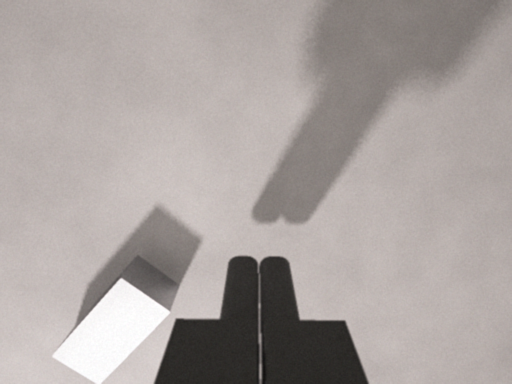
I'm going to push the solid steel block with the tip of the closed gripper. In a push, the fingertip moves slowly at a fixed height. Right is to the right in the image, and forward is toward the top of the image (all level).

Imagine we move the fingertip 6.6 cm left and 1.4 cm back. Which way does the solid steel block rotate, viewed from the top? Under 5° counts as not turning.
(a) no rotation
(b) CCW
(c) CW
b

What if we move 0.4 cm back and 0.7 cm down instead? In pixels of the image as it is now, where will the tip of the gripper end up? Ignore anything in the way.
[258, 265]
